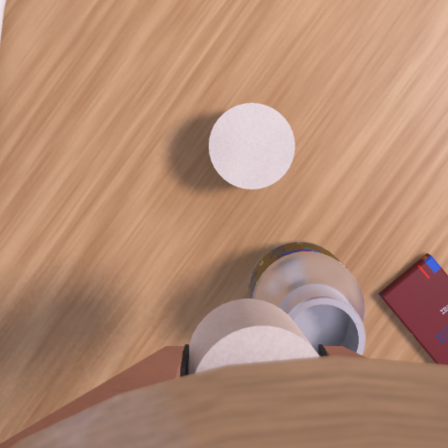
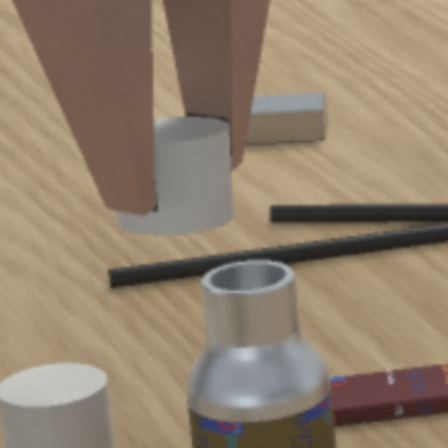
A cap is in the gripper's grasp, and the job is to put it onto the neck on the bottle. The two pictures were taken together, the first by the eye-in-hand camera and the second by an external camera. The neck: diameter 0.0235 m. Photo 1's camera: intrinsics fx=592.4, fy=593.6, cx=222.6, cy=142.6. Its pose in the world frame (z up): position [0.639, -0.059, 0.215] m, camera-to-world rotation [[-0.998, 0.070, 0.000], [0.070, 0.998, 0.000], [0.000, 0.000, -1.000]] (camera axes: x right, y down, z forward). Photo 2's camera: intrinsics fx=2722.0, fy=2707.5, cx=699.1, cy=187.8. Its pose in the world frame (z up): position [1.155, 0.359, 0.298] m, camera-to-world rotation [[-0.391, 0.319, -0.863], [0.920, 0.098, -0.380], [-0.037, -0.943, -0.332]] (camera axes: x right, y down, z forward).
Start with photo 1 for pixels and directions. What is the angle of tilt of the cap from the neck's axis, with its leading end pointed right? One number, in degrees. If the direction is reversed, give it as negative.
-5
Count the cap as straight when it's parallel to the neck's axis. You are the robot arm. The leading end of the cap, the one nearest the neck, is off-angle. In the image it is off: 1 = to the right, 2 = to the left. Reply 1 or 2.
2
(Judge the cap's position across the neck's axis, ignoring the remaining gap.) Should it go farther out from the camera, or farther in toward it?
Farther out from the camera, 9.4 mm.
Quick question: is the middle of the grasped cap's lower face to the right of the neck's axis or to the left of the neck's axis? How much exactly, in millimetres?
left, 19.8 mm
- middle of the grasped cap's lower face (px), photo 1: (246, 358)
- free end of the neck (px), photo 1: (323, 339)
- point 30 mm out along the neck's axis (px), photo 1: (346, 384)
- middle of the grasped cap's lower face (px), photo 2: (176, 220)
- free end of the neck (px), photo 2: (247, 276)
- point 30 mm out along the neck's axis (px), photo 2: (236, 164)
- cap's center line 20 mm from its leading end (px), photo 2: (170, 140)
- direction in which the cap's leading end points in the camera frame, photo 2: [0.02, 0.97, 0.25]
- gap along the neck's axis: 22.2 mm
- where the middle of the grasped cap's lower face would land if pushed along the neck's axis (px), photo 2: (185, 305)
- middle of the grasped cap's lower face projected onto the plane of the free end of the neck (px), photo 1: (243, 328)
